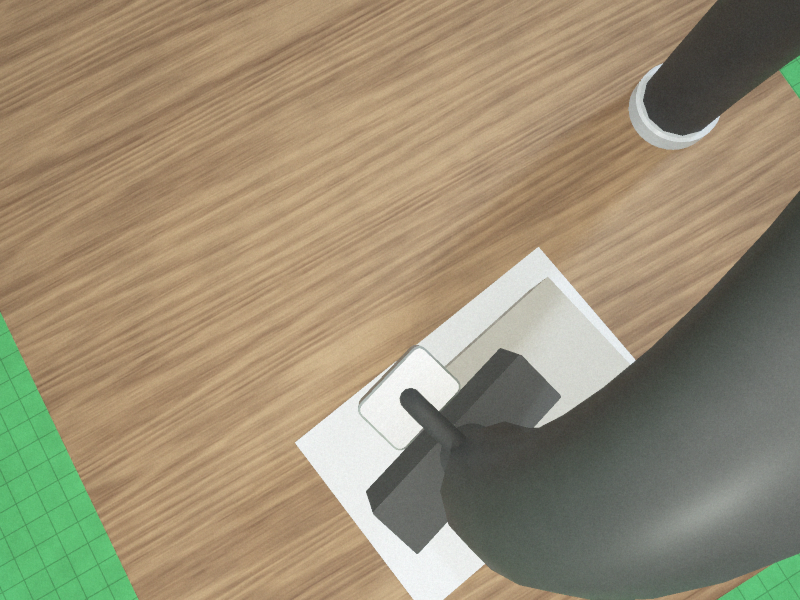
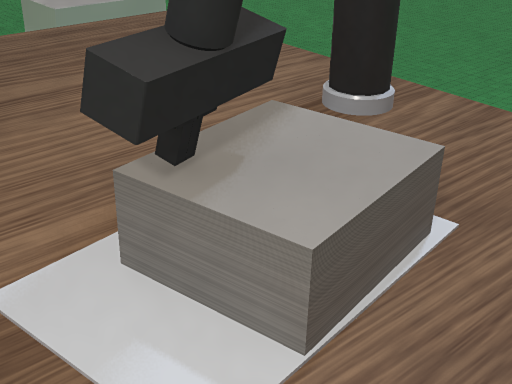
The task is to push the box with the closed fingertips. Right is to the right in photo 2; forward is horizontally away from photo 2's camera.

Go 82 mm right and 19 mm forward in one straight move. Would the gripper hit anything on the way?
No.
